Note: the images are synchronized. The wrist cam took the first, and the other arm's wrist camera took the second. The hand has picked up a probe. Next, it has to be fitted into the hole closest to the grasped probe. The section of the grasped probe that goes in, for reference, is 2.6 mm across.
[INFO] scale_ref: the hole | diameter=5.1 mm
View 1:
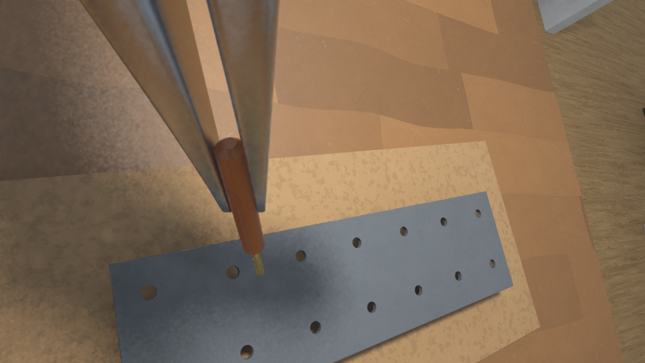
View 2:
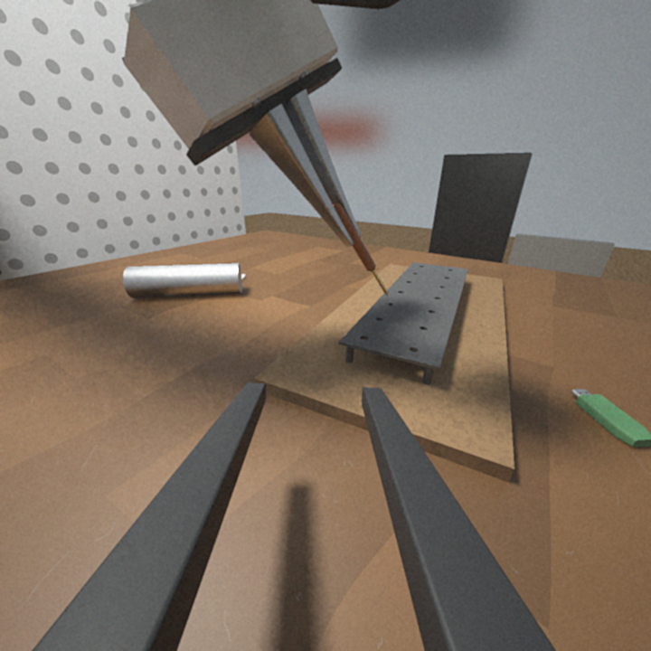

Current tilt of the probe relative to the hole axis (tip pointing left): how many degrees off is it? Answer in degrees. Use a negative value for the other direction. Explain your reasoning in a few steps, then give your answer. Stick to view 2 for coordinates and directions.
Tip at (388, 296)
50 mm back along its center line: (351, 234)
If it were straight, that would be at (396, 219)
The difference has a component of 43.2 px left
At about 1.66 px/mm, that's 43.2 / 1.66 = 26.0 mm
Its tail end leans asin(26.0 / 50) = 31° that way, so its tip points right
Answer: -31
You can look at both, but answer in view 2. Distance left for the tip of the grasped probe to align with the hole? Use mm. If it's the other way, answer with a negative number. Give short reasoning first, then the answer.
Tip at (388, 296), hole at (379, 319)
Gap along the axis ≈ 15.6 mm
Pushed straight in, it lands at (386, 316)
Its miss has a component of 6.6 px right
Scale that way ≈ 1.45 px/mm
Offset = 6.6 / 1.45 = 4.6 mm
Answer: 4.6
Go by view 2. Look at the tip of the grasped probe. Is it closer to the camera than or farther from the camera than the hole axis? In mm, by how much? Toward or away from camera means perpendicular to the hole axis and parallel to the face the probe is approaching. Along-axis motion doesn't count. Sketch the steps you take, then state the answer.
View 2: tip at (388, 296), hole at (379, 319)
View 1: tip at (261, 276), hole at (233, 272)
Let g be the gap along the axis, d the offset away from view 2's camera, and s the offset to the right in view 2
s ≈ 4.5 mm
In view 2 it looks 16.0 mm out along the axis: 0.91 g + 0.42 d = 16.0
In view 1 it looks 9.9 mm out along the axis: 0.26 g + 0.9 d + 0.36 s = 9.9
Solving: g = 15.4 mm, d = 4.8 mm
Answer: Farther, 4.8 mm
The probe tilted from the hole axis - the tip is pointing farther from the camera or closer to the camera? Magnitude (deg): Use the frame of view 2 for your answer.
Farther, 13°
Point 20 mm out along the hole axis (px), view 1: (248, 270)
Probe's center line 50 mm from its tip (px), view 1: (241, 197)
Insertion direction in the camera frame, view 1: [-0.48, 0.24, 0.85]
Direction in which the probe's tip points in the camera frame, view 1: [-0.03, 0.61, 0.80]
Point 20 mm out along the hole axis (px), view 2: (381, 292)
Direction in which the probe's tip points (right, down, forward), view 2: [0.54, 0.71, 0.44]
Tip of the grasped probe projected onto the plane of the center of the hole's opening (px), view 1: (248, 277)
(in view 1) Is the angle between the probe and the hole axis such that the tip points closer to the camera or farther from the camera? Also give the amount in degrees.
Farther, 24°
